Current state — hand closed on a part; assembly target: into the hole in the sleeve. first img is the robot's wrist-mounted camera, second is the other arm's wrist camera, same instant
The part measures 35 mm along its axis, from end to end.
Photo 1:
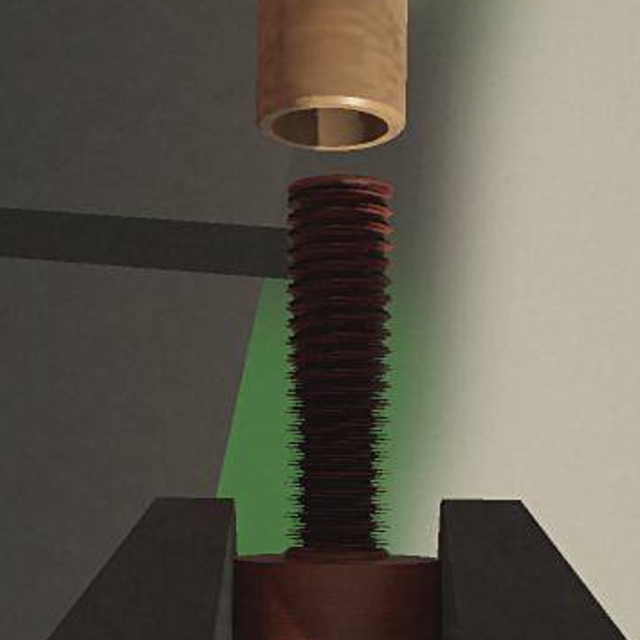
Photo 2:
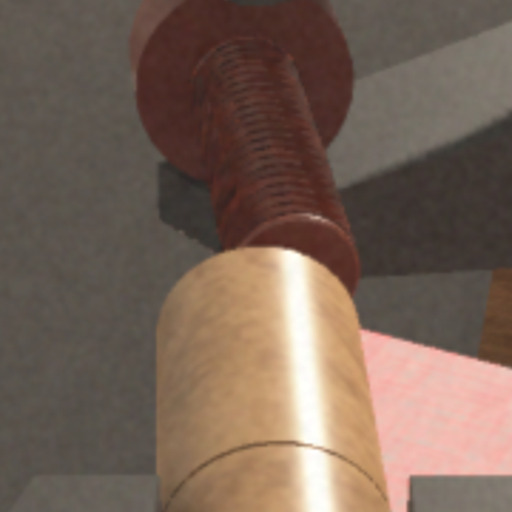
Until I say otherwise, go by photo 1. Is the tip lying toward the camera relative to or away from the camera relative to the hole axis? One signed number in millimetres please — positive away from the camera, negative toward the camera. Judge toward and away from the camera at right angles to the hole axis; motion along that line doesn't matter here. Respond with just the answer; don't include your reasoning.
-2.4
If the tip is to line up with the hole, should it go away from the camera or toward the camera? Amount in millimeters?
Away, 2.4 mm
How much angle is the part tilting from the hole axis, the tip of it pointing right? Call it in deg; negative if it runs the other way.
-1
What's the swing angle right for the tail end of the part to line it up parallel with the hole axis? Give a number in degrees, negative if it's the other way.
-1
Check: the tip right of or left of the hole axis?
Right
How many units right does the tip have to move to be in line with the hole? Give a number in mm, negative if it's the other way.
-0.8
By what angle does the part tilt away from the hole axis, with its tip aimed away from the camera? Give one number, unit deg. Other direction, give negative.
-4
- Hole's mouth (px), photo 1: (329, 128)
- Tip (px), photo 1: (339, 186)
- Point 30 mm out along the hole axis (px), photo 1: (321, 524)
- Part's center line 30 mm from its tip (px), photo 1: (336, 594)
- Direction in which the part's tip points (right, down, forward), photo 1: [0.01, -1.00, 0.02]
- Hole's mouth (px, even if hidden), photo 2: (257, 334)
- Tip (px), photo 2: (295, 276)
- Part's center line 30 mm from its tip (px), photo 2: (241, 71)
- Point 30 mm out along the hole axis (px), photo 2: (238, 118)
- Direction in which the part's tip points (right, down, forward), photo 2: [0.12, 0.55, -0.83]
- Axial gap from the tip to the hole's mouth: 5.2 mm
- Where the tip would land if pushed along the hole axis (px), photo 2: (300, 320)
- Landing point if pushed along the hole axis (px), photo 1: (340, 117)
